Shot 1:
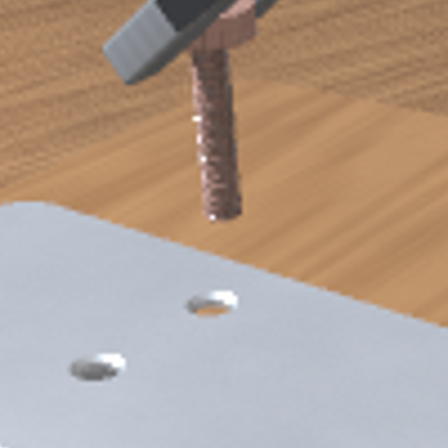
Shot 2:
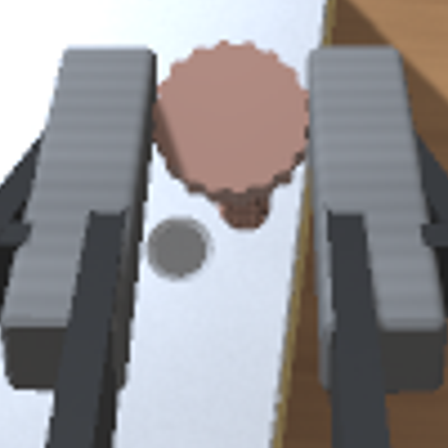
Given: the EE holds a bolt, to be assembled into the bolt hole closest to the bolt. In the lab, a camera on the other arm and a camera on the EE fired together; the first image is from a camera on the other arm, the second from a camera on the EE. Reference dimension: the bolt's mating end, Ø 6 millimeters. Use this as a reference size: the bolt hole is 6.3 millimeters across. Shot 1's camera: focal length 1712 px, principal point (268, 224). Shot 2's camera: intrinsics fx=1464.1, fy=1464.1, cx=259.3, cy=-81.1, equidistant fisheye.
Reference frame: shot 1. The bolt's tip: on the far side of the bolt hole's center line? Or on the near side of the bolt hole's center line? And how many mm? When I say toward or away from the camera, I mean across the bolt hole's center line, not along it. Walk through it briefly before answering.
Shot 1: lower end at (223, 214), bolt hole at (212, 303)
Shot 2: lower end at (244, 206), bolt hole at (179, 249)
Let g be the gap along the axis, d the offset away from shot 1's camera, and s the offset to the right in shot 1
s ≈ 2.8 mm
In shot 1 it looks 13.6 mm out along the axis: 0.9 g + 0.44 d = 13.6
In shot 2 it looks 8.1 mm across the axis (right is positive): 0.92 d + 0.4 s = 8.1
Solving: g = 11.4 mm, d = 7.6 mm
So: far side, 7.6 mm
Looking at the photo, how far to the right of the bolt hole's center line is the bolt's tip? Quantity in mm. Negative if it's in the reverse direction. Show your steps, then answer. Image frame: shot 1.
Lower end at (223, 214), bolt hole at (212, 303)
Gap along the axis ≈ 11.4 mm
Pushed straight in, it lands at (228, 280)
Its miss has a component of 18.4 px right
Scale that way ≈ 6.47 px/mm
Offset = 18.4 / 6.47 = 2.8 mm
So: 2.8
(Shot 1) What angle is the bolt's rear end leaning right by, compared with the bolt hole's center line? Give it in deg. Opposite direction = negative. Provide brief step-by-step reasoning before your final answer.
Lower end at (223, 214)
20 mm back along its center line: (213, 92)
If it were straight, that would be at (213, 91)
The difference has a component of 0.5 px left
At about 6.7 px/mm, that's 0.5 / 6.7 = 0.1 mm
Its rear end leans asin(0.1 / 20) = 0° that way
So: 0
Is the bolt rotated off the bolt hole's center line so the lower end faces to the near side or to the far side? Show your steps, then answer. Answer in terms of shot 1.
If it were straight, the bolt would be seen about 67° from end-on
It's seen about 65° from end-on
Its rear end leans 67 - 65 = 2° to the near side, so its lower end points to the far side
So: far side
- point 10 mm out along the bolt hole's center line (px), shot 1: (206, 244)
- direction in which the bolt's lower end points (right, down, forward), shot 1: [0.06, 0.90, 0.43]
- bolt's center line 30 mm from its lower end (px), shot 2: (232, 127)
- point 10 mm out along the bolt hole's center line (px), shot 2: (175, 229)
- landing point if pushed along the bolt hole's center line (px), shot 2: (245, 230)
